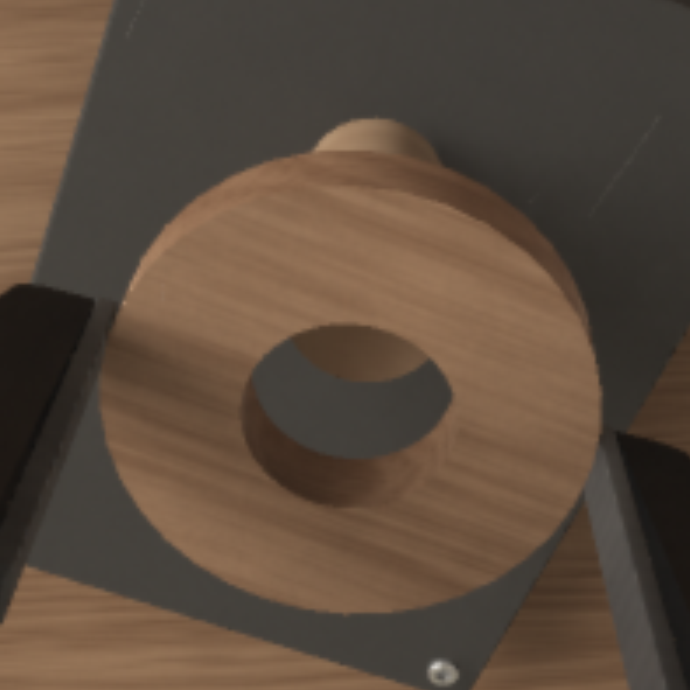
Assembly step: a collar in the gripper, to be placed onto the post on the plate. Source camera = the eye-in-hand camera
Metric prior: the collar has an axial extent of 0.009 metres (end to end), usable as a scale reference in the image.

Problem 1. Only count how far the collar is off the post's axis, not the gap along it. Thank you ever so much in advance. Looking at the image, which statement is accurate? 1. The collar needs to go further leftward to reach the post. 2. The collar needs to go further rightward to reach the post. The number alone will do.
2
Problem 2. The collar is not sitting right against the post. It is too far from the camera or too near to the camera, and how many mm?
Too far from the camera, by 5.4 mm.
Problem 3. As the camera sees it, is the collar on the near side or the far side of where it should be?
the far side
